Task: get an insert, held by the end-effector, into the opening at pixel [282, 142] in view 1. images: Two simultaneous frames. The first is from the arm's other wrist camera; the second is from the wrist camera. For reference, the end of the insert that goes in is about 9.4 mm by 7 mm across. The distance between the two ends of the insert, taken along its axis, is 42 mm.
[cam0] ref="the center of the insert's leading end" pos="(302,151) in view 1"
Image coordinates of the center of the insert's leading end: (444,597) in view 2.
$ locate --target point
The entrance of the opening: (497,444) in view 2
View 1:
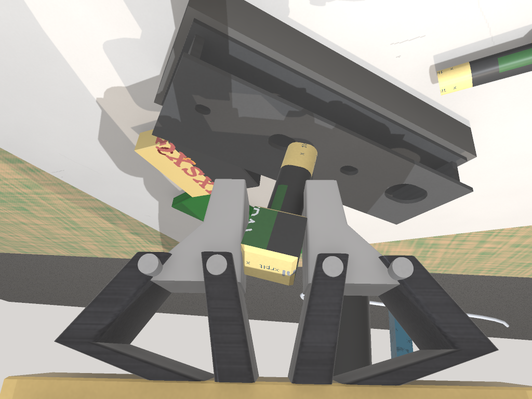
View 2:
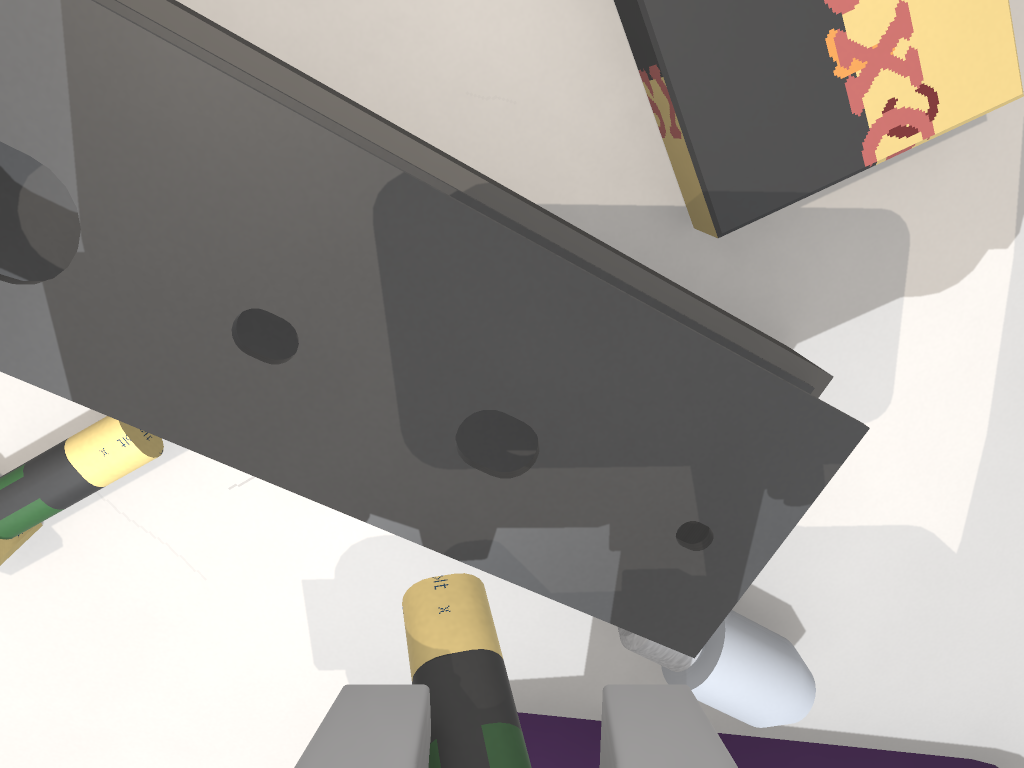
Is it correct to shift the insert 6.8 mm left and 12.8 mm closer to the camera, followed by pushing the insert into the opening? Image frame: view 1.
No. That move goes the wrong way. Tilt the insert's back end 9° right and 12° farther from the camera, pivoting on its tip. Roll it 29° clockwise, as seen from its back end. Move the insert 6.8 mm left and 12.8 mm farther from the camera. Then slide it straight in.
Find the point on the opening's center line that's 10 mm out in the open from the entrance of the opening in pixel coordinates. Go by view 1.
(280,166)
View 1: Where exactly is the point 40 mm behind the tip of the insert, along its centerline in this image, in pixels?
(269,261)
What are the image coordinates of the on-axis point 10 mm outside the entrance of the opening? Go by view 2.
(502,483)
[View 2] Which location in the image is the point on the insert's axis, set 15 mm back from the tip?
(467,718)
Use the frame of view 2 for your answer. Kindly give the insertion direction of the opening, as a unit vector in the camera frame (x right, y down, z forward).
[-0.08, -0.35, 0.93]
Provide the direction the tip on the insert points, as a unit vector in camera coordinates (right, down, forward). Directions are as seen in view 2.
[-0.23, -0.52, 0.82]
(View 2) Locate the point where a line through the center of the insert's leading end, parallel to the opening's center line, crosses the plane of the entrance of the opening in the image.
(446,535)
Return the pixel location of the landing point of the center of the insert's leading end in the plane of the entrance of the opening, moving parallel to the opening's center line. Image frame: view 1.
(304,120)
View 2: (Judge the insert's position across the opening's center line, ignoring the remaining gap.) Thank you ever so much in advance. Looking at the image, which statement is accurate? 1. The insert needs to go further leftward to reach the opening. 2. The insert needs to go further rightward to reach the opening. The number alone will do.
2
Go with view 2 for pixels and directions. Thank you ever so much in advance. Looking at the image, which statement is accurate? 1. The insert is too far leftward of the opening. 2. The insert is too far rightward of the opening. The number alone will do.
1
